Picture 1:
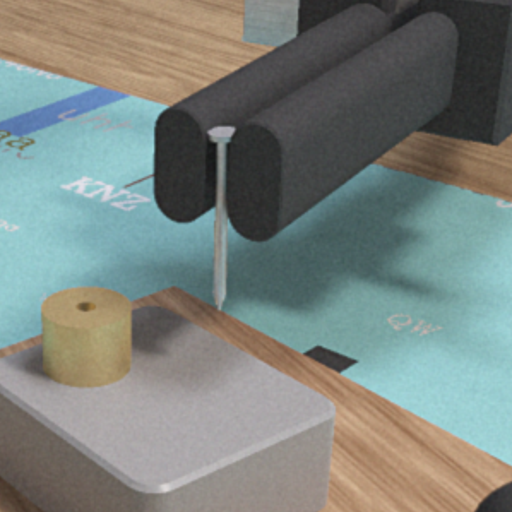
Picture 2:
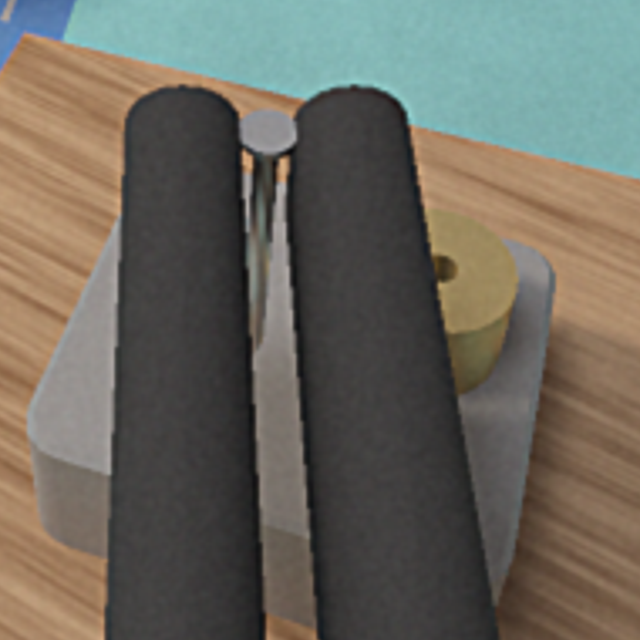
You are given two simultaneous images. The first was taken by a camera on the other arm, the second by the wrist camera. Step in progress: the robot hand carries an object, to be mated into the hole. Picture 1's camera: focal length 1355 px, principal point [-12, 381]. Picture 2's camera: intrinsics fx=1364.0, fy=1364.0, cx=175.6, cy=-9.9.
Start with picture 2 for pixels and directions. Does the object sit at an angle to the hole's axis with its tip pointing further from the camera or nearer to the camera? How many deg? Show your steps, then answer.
Tip at [250, 357]
30 mm back along its center line: [264, 173]
If it were straight, that would be at [261, 175]
The difference has a component of 1.9 px further from the camera
At about 8.06 px/mm, that's 1.9 / 8.06 = 0.2 mm
Its top leans asin(0.2 / 30) = 0° that way
Answer: 0°
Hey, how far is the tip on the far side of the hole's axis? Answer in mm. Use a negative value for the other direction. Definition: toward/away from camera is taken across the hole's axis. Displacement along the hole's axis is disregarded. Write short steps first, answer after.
Picture 2: tip at [250, 357], hole at [441, 268]
Picture 1: tip at [218, 310], hole at [85, 306]
Let g be the gap along the axis, d the offset away from picture 2's camera, and s the offset to the right in picture 2
s ≈ -19.6 mm
In picture 2 it looks -14.2 mm out along the axis: 0.62 g + 0.78 d + 0.07 s = -14.2
In picture 1 it looks -1.2 mm out along the axis: 0.89 g - 0.31 d + 0.33 s = -1.2
Solving: g = 0.1 mm, d = -16.6 mm
Answer: -16.6
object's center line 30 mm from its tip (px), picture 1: [222, 163]
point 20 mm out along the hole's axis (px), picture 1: [84, 211]
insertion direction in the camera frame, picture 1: [0.05, 0.86, 0.50]
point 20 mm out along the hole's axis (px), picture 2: [465, 151]
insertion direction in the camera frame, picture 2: [0.00, 0.75, 0.66]
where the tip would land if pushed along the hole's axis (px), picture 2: [250, 358]
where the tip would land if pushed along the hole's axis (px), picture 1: [218, 311]
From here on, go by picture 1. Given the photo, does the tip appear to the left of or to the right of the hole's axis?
right
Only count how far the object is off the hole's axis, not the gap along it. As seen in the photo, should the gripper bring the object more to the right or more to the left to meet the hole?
It should bring it more to the left.
